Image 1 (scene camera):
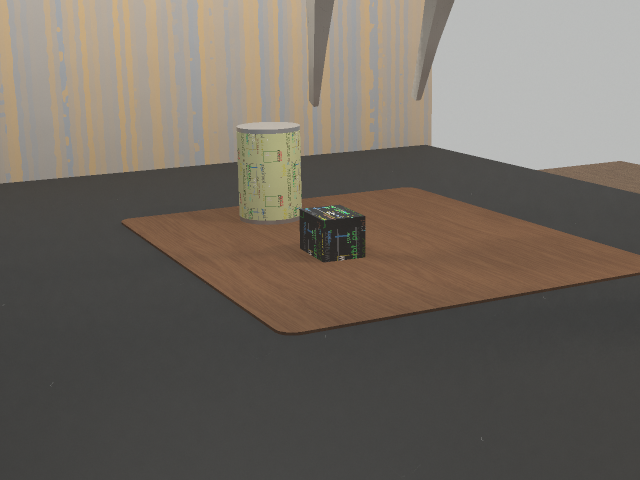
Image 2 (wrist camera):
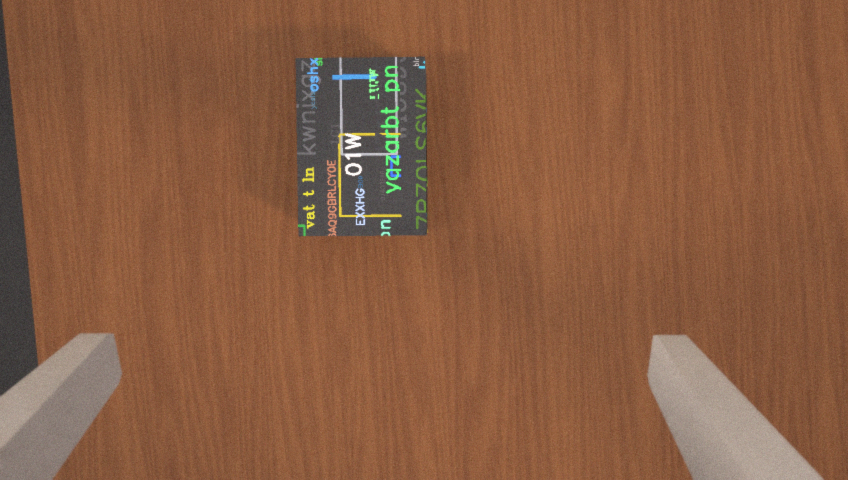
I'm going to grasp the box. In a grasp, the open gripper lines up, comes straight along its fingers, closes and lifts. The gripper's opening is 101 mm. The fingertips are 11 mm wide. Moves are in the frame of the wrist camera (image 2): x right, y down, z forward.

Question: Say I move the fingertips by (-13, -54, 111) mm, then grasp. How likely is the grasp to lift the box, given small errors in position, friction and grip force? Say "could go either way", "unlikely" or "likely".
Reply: could go either way

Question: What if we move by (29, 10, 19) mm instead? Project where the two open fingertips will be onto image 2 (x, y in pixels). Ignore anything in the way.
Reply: (287, 386) and (754, 388)

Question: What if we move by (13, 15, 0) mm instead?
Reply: (186, 431) and (719, 434)

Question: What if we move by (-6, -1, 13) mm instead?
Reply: (119, 339) and (602, 341)

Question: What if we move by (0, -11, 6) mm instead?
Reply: (132, 295) and (639, 296)
